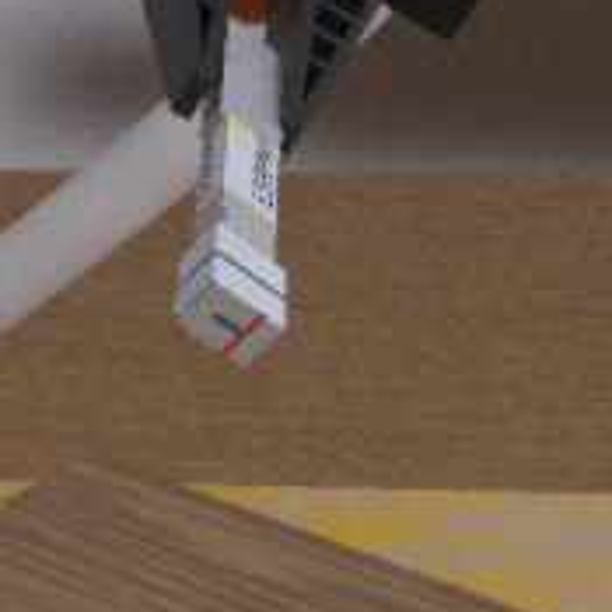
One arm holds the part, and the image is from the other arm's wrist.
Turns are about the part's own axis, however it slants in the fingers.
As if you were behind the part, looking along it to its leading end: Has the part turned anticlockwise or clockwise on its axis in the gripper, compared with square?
Anticlockwise
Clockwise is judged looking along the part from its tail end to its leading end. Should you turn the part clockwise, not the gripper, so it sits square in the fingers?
Yes
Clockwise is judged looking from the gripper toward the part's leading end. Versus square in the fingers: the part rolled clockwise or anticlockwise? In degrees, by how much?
11° anticlockwise
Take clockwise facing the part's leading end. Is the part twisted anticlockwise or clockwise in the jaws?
Clockwise
